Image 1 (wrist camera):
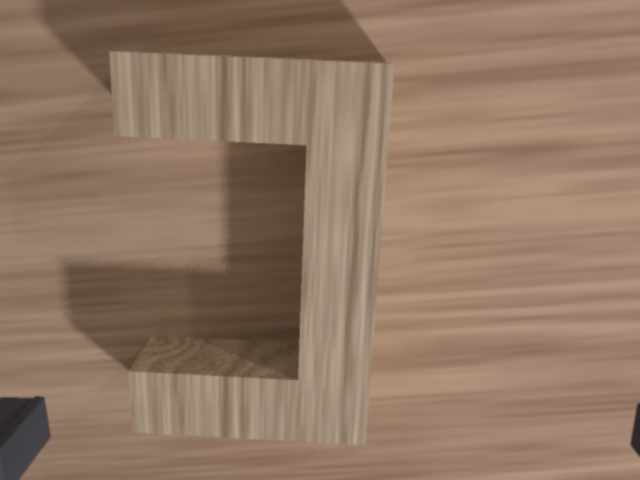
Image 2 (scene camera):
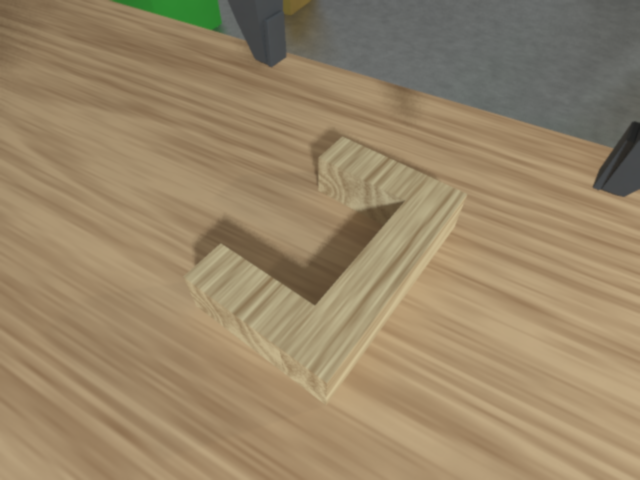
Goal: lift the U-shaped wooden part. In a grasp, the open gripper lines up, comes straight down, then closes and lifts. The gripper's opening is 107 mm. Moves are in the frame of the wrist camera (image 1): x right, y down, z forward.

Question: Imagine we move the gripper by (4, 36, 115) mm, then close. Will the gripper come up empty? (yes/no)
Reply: yes

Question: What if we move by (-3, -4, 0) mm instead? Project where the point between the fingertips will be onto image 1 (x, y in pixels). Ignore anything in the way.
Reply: (318, 398)
